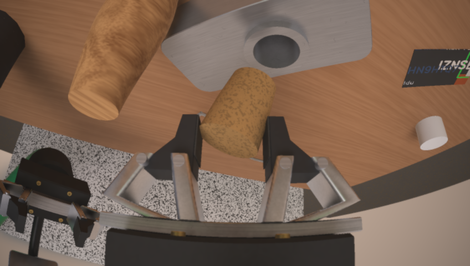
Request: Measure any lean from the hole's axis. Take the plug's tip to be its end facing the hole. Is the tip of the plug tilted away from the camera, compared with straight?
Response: Yes

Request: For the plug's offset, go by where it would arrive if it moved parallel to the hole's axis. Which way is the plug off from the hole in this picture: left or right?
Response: left

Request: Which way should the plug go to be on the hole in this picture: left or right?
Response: right

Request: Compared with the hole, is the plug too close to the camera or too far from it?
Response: Too close

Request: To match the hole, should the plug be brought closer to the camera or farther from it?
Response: Farther

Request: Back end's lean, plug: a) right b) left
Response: b

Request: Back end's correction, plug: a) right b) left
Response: a
